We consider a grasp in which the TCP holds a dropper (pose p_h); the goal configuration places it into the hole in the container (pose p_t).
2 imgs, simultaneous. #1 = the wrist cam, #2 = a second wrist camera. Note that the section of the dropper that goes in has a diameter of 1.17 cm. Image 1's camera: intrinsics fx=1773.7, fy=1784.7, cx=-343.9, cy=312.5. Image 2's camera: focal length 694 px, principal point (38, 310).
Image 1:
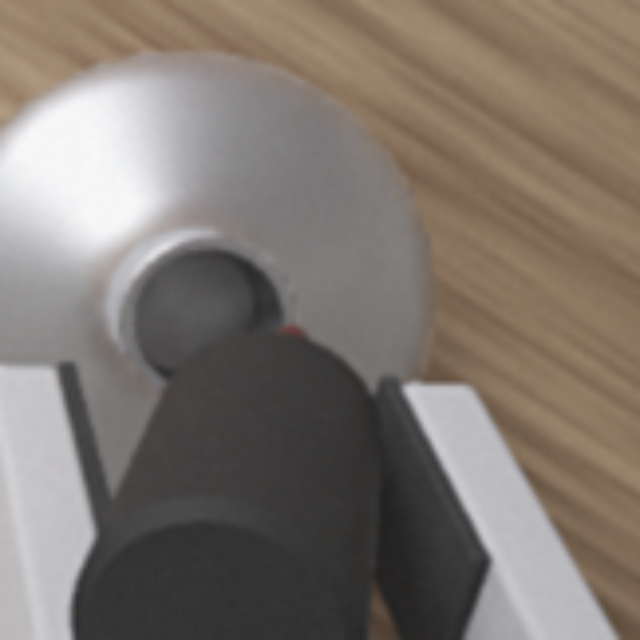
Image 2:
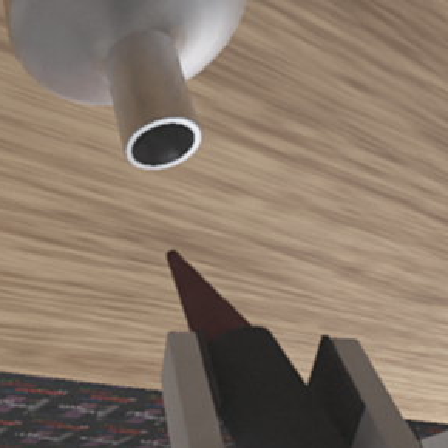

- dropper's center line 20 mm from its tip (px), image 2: (217, 328)
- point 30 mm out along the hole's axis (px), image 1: (244, 343)

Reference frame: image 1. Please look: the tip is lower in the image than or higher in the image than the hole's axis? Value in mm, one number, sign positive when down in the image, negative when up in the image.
-0.3
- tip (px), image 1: (292, 338)
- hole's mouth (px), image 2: (163, 145)
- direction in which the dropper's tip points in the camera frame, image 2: [-0.31, -0.73, 0.61]
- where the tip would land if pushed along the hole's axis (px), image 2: (144, 148)
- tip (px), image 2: (171, 253)

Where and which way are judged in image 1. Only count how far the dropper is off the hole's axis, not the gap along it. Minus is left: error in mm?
4.1 mm

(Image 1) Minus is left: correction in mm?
-4.1 mm
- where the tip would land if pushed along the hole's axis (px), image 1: (251, 318)
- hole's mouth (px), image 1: (208, 321)
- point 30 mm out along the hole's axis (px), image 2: (194, 261)

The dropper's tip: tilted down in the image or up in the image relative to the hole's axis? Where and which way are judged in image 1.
up

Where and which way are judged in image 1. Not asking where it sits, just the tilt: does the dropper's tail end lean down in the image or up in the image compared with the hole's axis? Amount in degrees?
11 degrees down
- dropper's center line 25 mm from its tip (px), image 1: (267, 431)

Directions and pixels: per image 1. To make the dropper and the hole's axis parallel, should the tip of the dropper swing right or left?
left

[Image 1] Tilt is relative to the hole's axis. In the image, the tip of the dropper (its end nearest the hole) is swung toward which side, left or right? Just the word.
right

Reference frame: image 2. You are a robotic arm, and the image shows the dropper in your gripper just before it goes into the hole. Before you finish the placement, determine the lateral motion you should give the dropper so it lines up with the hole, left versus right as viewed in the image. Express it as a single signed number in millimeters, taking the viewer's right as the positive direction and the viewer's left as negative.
+4.0 mm

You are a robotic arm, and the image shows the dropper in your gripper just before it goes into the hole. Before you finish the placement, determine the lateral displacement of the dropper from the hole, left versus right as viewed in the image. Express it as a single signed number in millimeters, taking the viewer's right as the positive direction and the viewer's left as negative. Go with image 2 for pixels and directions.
-4.0 mm
